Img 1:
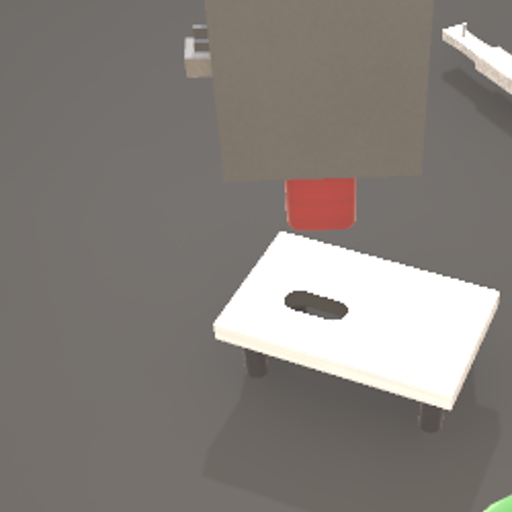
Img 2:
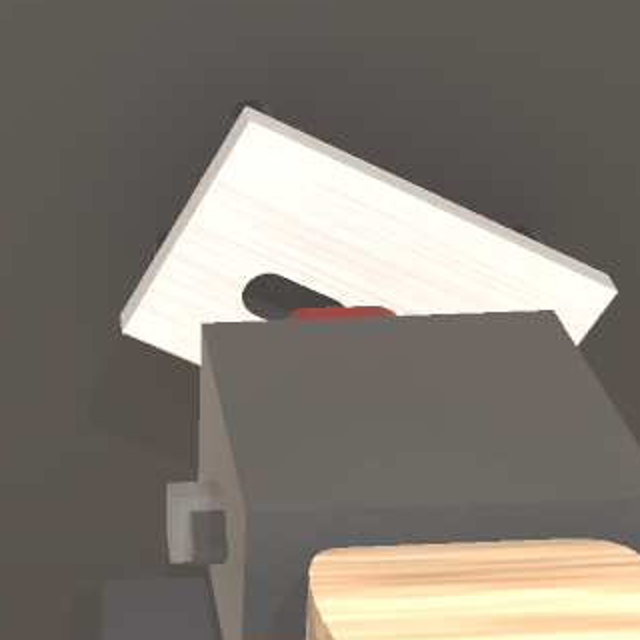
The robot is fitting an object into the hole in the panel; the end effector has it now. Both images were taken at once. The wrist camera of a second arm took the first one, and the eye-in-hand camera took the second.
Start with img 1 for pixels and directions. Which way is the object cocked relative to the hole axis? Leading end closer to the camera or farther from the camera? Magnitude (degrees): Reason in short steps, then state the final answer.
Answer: If it were straight, the object would be seen about 51° from end-on
It's seen about 53° from end-on
Its rear end leans 53 - 51 = 2° farther from the camera, so its leading end points closer to the camera
Answer: 2° closer
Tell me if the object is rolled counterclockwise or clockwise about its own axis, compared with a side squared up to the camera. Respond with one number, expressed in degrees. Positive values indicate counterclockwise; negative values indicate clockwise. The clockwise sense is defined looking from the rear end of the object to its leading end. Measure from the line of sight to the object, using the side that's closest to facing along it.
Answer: +3
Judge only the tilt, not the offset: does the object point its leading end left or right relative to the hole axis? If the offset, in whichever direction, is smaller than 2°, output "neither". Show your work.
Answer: Leading end at x=321, y=221
30 mm back along its center line: x=318, y=82
If it were straight, that would be at x=315, y=86
The difference has a component of 3.6 px right
At about 5.71 px/mm, that's 3.6 / 5.71 = 0.6 mm
Its rear end leans asin(0.6 / 30) = 1° that way, so its leading end points left
Answer: neither
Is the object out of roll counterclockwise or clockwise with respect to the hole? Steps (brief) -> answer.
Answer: Across its leading end, its midline runs from x=289, y=222 to x=354, y=220
Matched to the hole, that would run from x=292, y=213 to x=351, y=229
So it's rolled about 28° counterclockwise
Answer: counterclockwise
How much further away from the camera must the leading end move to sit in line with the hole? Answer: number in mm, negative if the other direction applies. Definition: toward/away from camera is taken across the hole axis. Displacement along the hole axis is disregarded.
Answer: -6.9
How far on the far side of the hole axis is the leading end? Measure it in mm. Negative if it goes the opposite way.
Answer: +6.9
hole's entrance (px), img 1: x=316, y=305
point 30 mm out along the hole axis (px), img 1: x=309, y=187
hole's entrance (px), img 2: x=295, y=307
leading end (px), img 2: x=339, y=329
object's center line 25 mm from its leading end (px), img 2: x=386, y=451
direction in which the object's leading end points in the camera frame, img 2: [-0.04, -0.45, 0.89]
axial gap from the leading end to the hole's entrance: 16.4 mm
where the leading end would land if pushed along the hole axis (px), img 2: x=317, y=258
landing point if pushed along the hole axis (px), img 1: x=324, y=282
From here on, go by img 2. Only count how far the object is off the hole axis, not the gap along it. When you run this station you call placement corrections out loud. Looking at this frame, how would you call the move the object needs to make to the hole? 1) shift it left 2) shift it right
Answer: 1
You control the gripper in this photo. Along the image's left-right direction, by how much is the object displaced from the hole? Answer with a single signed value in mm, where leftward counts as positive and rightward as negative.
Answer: -4.1 mm
